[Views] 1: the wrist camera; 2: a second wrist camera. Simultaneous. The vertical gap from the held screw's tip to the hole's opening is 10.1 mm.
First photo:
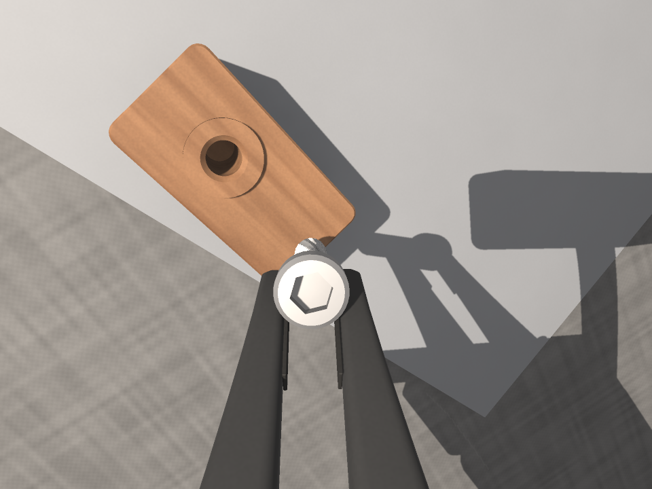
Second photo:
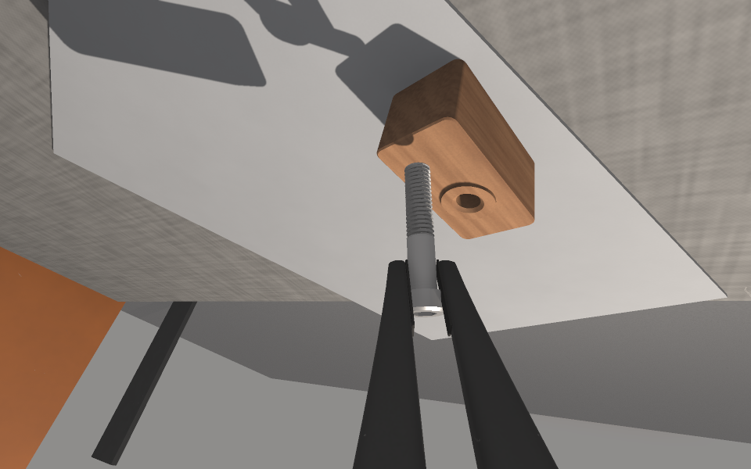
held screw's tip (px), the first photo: [310, 253]
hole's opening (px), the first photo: [224, 159]
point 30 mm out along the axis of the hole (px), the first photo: [231, 176]
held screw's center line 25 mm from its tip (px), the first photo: [311, 267]
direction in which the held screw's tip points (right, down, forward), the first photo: [-0.03, -0.13, 0.99]
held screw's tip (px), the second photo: [417, 168]
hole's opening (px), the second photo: [467, 203]
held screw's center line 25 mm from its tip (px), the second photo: [420, 229]
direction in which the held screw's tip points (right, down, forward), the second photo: [0.00, -0.93, 0.37]
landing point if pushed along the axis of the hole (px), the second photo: [421, 149]
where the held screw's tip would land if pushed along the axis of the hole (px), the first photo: [304, 243]

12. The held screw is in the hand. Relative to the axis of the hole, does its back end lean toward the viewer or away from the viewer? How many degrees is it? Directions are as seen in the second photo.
12° away

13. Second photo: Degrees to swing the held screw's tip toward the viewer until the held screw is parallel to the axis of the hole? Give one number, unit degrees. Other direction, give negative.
-12

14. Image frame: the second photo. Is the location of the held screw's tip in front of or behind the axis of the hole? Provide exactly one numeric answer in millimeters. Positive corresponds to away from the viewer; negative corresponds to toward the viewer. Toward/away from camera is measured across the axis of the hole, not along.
-30.0

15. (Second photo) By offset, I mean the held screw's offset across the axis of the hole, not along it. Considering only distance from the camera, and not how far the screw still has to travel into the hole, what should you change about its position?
Move it farther from the camera

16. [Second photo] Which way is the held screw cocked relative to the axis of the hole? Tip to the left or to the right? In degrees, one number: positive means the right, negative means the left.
-12

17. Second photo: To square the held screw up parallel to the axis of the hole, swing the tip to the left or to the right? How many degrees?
12° right
